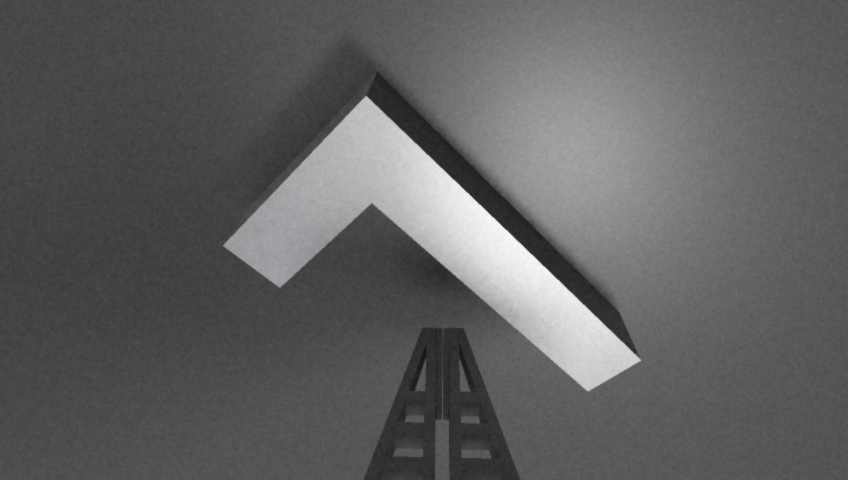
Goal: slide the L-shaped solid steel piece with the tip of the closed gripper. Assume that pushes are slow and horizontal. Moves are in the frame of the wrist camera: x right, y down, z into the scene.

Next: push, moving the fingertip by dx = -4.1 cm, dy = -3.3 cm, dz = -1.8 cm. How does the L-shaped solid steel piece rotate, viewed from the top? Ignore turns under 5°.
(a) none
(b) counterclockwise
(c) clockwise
c
